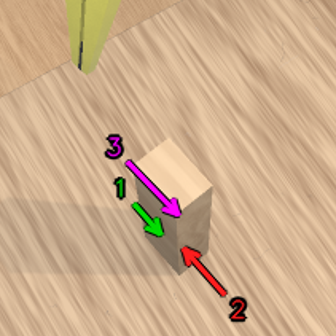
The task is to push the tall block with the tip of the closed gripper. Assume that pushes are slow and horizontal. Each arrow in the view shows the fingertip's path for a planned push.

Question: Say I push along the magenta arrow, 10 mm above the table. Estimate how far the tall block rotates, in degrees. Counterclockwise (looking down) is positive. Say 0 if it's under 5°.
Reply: -19
